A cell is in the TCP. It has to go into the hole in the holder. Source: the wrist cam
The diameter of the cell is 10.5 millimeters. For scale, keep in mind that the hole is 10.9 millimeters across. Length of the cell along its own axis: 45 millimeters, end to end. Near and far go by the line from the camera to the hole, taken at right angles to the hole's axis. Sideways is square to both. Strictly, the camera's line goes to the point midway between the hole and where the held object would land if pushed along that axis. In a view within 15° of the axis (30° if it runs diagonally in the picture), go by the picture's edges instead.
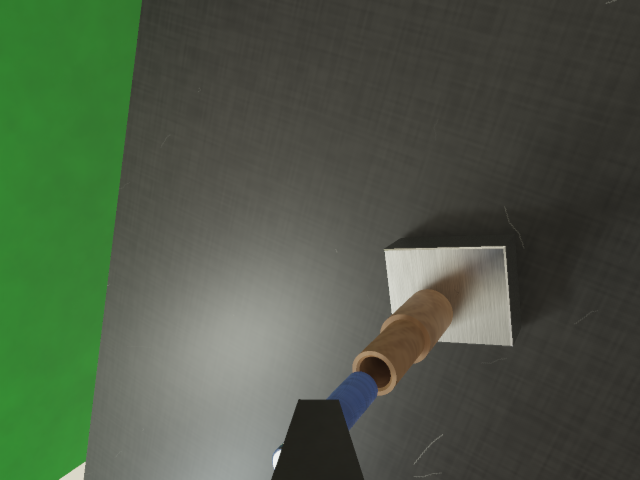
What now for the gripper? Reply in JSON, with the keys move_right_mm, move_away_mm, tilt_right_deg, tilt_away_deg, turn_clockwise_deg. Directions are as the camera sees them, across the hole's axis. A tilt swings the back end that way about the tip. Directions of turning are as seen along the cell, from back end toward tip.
{"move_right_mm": -0.1, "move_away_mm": 0.1, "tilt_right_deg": 0, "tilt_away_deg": 0, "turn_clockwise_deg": 0}

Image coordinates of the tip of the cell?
[362, 386]

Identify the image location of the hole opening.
[373, 373]

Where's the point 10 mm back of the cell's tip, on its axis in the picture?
[348, 401]

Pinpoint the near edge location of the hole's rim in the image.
[383, 362]

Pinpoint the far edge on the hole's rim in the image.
[364, 383]

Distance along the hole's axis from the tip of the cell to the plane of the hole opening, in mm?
9.6 mm

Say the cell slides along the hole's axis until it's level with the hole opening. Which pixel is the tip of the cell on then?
[374, 373]

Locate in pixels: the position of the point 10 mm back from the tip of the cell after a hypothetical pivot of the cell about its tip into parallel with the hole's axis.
[348, 401]
